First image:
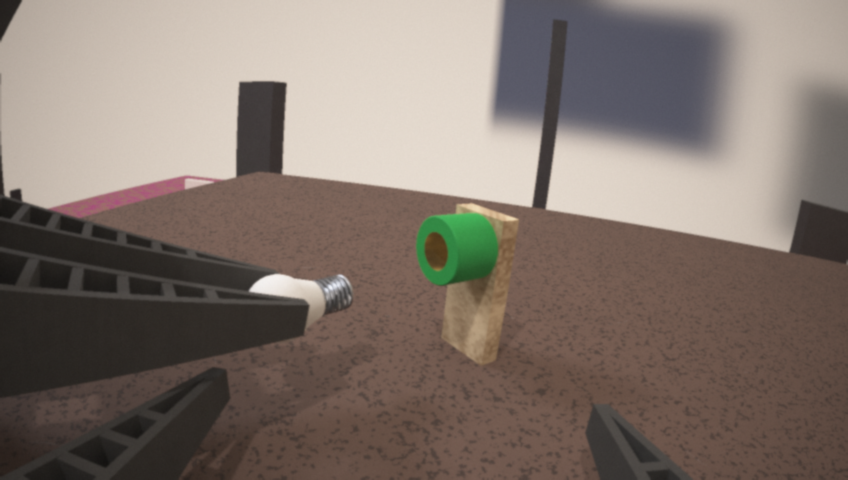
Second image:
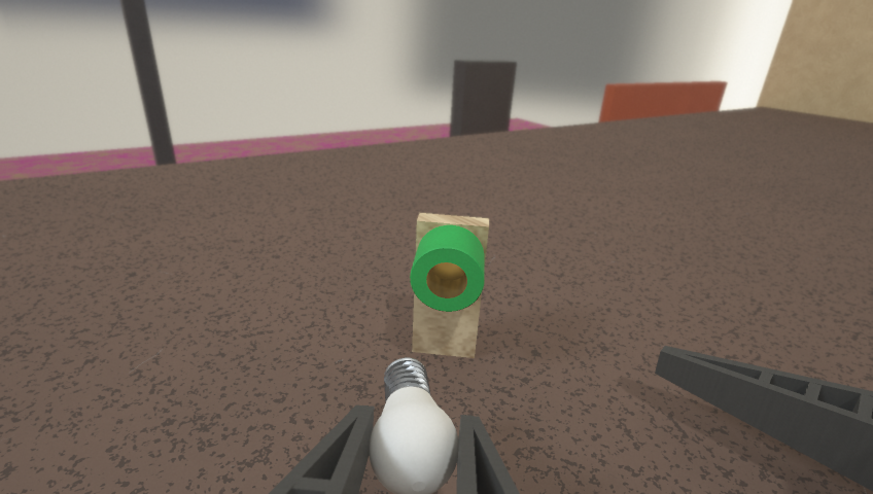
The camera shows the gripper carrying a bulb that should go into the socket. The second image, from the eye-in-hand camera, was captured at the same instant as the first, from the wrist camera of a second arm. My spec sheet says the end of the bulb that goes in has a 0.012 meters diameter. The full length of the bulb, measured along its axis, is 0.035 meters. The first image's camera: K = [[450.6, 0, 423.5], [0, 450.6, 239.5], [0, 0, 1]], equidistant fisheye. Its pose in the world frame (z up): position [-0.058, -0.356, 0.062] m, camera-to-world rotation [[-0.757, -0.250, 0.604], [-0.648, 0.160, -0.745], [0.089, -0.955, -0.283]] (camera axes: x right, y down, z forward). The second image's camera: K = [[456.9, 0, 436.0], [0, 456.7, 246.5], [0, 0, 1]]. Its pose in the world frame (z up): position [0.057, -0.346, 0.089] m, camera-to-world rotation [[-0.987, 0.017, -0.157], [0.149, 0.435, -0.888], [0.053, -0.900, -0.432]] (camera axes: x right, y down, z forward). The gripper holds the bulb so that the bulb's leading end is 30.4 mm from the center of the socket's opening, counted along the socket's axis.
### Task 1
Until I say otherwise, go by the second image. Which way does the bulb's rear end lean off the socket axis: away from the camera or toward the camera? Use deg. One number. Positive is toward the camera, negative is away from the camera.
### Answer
3
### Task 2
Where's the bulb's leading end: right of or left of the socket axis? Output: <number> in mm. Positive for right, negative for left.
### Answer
-7.1
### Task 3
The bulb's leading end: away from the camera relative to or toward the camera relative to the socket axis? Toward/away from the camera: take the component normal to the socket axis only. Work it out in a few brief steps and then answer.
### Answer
The second image: leading end at (405, 373), socket at (446, 280)
The first image: leading end at (342, 291), socket at (435, 251)
Let g be the gap along the axis, d the offset away from the second image's camera, and s the offset to the right in the second image
s ≈ -7.1 mm
In the second image it looks 27.1 mm out along the axis: 0.5 g + 0.87 d + 0.04 s = 27.1
In the first image it looks 32.2 mm out along the axis: 0.8 g + 0.29 d - 0.53 s = 32.2
Solving: g = 30.5 mm, d = 14.0 mm
Answer: away
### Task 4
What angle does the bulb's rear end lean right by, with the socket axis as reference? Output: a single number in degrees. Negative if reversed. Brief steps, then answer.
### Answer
Leading end at (405, 373)
30 mm back along its center line: (416, 465)
If it were straight, that would be at (384, 466)
The difference has a component of 31.2 px right
At about 4.58 px/mm, that's 31.2 / 4.58 = 6.8 mm
Its rear end leans asin(6.8 / 30) = 13° that way, so its leading end points left
Answer: 13
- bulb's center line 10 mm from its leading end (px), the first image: (318, 298)
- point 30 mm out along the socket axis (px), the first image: (357, 261)
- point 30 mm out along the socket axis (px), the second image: (438, 336)
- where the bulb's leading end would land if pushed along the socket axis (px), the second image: (419, 312)
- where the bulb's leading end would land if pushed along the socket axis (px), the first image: (418, 278)
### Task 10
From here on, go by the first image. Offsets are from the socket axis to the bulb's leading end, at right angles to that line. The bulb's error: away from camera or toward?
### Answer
Away from the camera.
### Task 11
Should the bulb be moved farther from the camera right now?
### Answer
No
